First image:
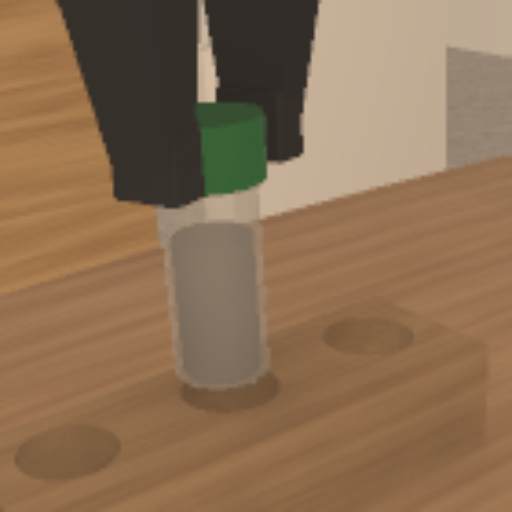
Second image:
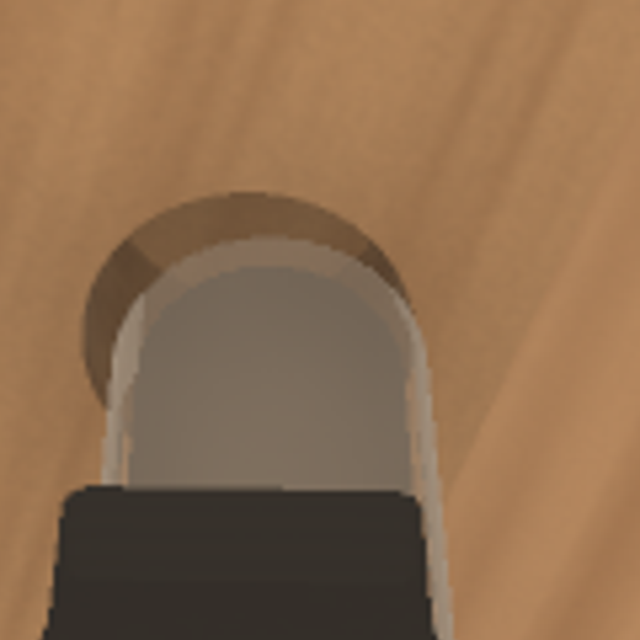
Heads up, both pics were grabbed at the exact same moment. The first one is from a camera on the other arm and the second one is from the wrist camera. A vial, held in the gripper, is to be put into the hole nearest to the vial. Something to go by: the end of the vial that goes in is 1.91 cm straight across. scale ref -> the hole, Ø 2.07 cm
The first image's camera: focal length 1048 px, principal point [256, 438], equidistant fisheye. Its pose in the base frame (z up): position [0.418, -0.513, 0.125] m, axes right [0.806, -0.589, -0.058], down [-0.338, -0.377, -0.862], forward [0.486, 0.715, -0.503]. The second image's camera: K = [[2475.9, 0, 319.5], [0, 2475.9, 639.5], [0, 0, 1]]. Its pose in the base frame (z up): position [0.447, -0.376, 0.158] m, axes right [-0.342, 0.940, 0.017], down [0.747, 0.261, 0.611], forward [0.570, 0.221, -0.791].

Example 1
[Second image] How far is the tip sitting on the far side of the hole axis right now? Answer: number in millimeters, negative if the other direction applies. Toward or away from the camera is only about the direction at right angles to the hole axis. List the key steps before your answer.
The second image: tip at [270, 369], hole at [248, 342]
The first image: tip at [222, 371], hole at [230, 388]
Let g be the gap along the axis, d the offset away from the second image's camera, and s the offset to the right in the second image
s ≈ 1.3 mm
In the second image it looks 1.6 mm out along the axis: 0.51 g + 0.86 d - 0.01 s = 1.6
In the first image it looks 3.5 mm out along the axis: 0.89 g + 0.36 d + 0.28 s = 3.5
Solving: g = 3.6 mm, d = -0.3 mm
Answer: -0.3

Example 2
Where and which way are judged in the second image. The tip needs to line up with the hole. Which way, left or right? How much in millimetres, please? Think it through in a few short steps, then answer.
Tip at [270, 369], hole at [248, 342]
Gap along the axis ≈ 3.7 mm
Pushed straight in, it lands at [270, 338]
Its miss has a component of 21.6 px right
Scale that way ≈ 16.14 px/mm
Offset = 21.6 / 16.14 = 1.3 mm
Answer: Left, 1.3 mm
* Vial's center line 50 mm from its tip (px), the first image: [203, 134]
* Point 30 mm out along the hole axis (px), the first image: [219, 252]
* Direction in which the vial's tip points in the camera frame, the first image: [0.06, 0.86, 0.50]
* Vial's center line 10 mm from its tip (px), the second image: [270, 460]
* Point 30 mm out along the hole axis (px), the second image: [245, 637]
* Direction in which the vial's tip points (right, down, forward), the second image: [-0.02, -0.61, 0.79]
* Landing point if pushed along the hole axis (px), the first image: [224, 387]
